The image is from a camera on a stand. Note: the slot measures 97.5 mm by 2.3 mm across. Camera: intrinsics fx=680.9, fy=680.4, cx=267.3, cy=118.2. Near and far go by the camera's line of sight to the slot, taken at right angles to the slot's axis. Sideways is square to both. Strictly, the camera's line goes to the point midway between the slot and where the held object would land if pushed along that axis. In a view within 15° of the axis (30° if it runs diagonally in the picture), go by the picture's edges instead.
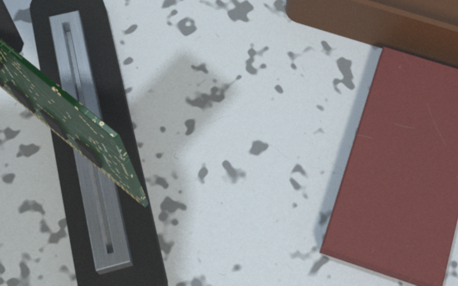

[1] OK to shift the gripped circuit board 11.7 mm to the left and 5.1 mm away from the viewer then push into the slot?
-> No. That move goes the wrong way. Roll the gripped circuit board 35° clockwise, as seen from its back end. Shift the gripped circuit board 11.7 mm to the right and 5.1 mm away from the viewer. Then push it straight in.
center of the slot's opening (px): (86, 129)
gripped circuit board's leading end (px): (35, 113)
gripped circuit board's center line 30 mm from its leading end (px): (6, 69)
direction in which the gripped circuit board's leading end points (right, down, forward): [-0.04, 0.41, 0.91]
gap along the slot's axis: 38.8 mm
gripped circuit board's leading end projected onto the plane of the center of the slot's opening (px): (64, 155)
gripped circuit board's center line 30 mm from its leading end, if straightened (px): (5, 69)
